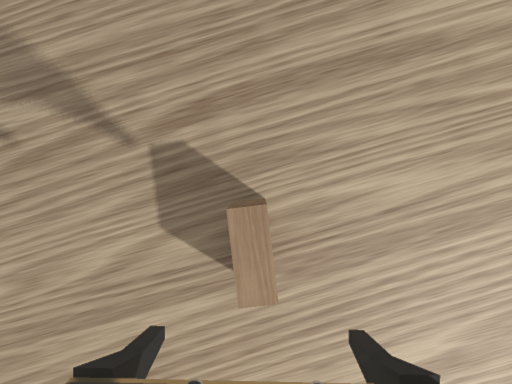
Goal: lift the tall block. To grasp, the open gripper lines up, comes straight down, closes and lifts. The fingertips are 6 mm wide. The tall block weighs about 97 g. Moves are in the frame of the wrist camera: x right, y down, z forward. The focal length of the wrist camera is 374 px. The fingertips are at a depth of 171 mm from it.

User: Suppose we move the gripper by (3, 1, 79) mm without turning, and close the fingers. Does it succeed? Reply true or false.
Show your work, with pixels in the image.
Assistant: Open fingertips: (198, 289) and (323, 292)
Their height above the table: 90 mm
Way in: clear.
Between the pads: nothing. They close 6 mm short of it.
Answer: false
